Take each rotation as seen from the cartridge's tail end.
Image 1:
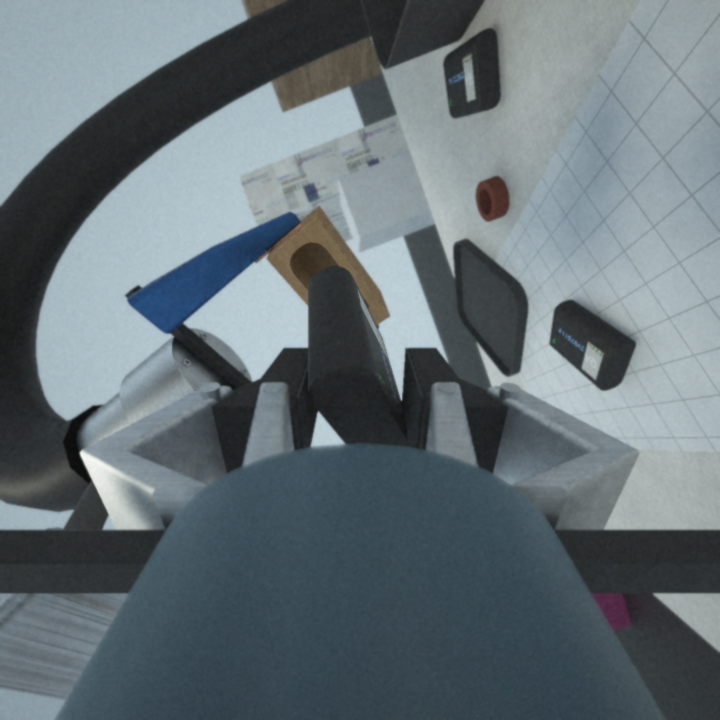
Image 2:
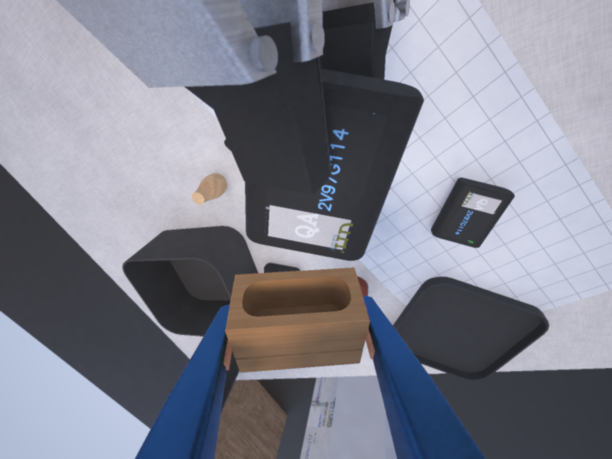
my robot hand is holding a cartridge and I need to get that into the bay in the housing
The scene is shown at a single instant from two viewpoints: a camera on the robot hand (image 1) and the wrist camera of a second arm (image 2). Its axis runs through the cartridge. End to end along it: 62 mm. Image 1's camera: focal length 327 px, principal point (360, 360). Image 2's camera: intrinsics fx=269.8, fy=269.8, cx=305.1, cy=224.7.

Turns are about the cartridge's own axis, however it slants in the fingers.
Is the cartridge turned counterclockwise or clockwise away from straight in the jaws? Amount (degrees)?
23.2° counterclockwise
